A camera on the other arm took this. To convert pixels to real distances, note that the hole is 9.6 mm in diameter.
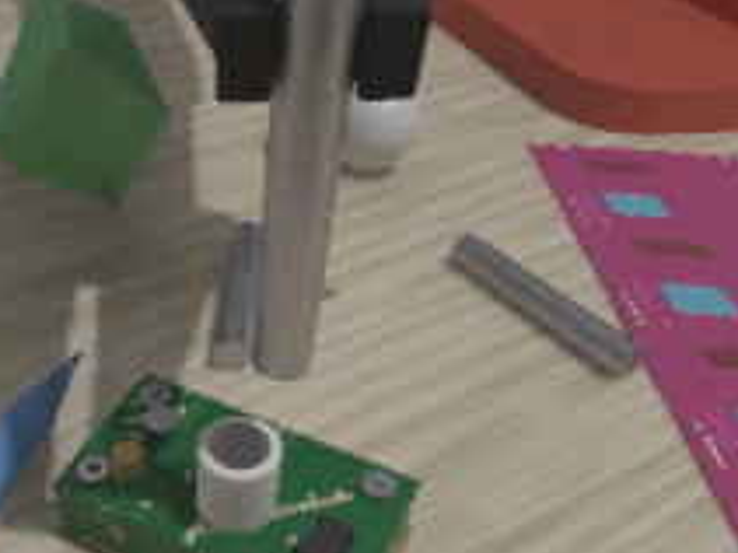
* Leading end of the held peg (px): (281, 360)
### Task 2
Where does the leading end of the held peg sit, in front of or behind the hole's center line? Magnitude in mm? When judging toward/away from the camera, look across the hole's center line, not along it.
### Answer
2.9 mm behind
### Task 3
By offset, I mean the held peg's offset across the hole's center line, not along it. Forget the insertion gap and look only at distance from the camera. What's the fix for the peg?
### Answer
Move it toward the camera.
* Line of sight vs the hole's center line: 40.6°
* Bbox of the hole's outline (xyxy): [208, 422, 271, 469]
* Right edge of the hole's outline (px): (271, 448)
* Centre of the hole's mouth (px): (239, 445)
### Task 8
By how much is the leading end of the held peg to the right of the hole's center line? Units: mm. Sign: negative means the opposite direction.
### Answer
+5.0
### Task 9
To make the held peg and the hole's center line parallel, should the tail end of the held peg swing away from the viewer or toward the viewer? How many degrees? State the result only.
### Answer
0.0°
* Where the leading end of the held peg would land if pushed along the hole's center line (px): (273, 434)
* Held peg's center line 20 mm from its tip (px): (294, 240)
